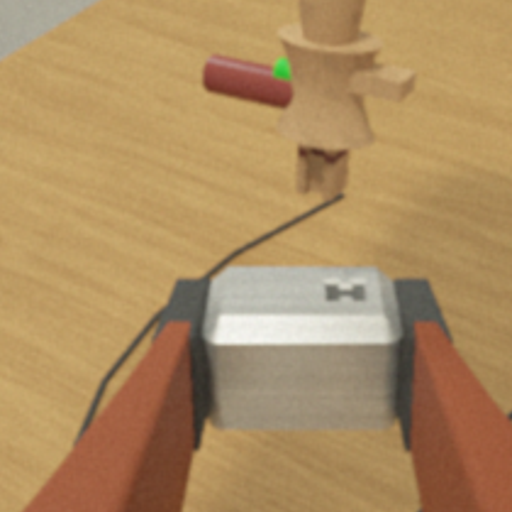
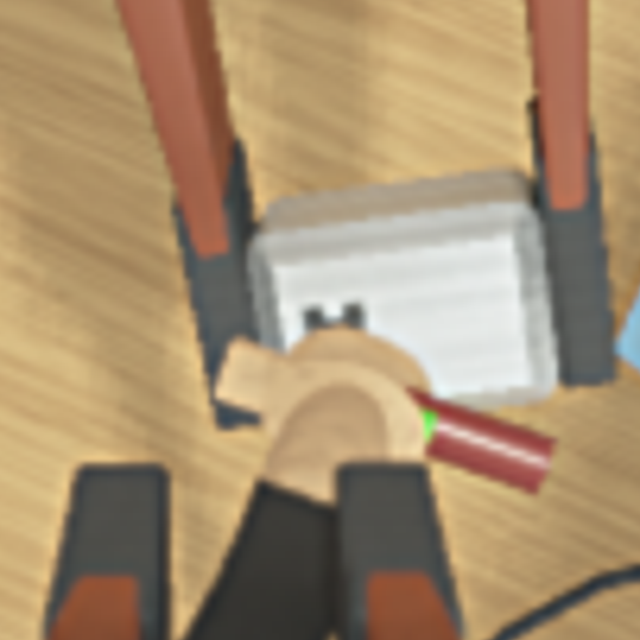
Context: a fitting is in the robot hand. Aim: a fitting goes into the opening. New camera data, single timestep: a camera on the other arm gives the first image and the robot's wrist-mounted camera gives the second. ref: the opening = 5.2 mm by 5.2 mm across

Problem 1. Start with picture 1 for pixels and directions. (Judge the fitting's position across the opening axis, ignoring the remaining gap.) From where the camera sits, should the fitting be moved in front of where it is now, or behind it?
behind
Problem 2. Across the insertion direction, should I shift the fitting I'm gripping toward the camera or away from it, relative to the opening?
I should shift it away from the camera.
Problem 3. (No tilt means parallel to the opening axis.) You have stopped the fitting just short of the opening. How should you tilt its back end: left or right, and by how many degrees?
Left, 2°
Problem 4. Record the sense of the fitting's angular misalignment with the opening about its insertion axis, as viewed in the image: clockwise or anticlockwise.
clockwise
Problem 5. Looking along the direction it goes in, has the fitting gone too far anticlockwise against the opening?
No
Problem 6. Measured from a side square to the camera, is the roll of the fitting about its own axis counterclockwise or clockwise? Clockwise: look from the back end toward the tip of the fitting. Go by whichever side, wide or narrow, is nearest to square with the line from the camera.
clockwise
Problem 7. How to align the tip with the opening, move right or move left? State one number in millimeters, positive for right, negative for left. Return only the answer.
+3.3
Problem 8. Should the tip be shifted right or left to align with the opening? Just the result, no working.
right
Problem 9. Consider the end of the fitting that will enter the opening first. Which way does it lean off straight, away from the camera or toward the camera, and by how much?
Away from the camera, 5°
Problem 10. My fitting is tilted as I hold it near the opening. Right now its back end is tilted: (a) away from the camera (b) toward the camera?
b
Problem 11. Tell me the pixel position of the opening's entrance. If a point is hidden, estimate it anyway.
[345, 290]
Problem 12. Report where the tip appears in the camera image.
[321, 189]
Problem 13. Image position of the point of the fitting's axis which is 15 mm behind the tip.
[328, 69]
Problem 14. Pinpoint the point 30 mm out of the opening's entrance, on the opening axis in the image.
[352, 61]
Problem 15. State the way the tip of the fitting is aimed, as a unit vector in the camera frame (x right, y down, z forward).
[-0.04, 0.83, 0.56]
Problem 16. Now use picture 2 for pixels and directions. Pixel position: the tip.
[365, 364]
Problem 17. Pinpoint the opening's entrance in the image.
[336, 334]
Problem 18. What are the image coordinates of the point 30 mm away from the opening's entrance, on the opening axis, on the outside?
[315, 450]
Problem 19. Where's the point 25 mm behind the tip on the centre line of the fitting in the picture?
[334, 445]
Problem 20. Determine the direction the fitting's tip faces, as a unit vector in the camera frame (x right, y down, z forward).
[0.12, -0.30, 0.95]
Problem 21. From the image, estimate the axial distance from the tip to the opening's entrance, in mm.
14.8
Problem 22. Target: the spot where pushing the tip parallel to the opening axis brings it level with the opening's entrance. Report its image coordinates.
[372, 313]
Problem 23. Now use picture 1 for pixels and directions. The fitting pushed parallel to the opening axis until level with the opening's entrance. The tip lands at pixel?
[320, 296]
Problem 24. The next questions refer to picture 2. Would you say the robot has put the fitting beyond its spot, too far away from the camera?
No
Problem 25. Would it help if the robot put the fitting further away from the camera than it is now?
Yes
